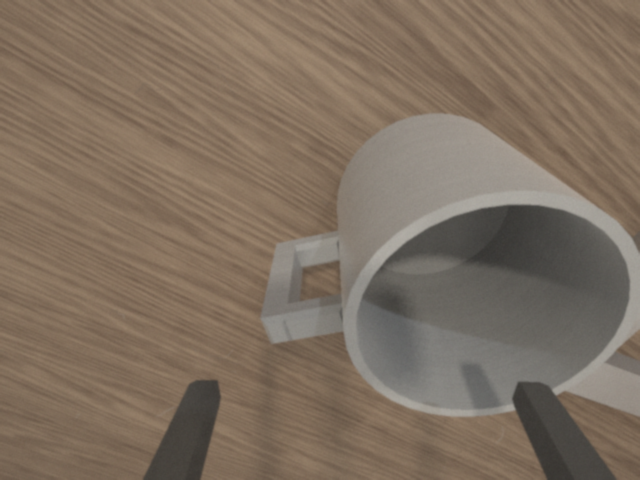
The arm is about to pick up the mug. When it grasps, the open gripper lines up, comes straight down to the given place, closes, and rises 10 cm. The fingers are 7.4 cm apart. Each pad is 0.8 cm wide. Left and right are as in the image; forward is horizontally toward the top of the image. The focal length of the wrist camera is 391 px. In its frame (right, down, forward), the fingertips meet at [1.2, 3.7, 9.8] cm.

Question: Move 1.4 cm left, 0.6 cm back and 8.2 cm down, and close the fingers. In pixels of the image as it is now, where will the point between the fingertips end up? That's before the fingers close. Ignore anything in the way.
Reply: [317, 243]

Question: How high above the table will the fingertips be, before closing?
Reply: 2.1 cm

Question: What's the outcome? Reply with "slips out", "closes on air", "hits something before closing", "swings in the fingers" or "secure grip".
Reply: secure grip
